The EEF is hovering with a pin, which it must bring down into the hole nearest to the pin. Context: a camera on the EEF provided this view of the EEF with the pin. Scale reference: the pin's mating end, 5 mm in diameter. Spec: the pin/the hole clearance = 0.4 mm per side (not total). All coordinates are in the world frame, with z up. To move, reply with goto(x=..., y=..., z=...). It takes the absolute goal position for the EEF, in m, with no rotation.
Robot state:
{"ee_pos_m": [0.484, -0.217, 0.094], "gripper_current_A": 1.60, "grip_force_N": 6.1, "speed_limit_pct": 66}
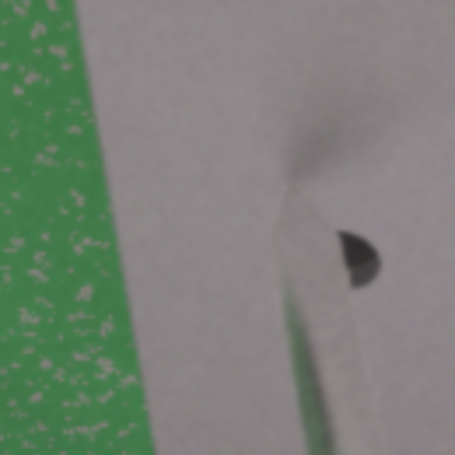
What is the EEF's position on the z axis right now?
0.094 m
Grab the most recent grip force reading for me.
6.1 N
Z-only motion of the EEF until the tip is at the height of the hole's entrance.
goto(x=0.484, y=-0.217, z=0.094)
